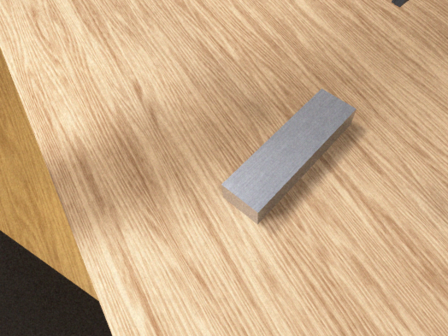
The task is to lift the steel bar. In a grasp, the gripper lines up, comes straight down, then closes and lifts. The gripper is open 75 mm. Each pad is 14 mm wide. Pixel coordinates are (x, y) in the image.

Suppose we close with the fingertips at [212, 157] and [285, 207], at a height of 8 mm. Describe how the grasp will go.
It swings in the fingers, since they grip too far from its center of mass.
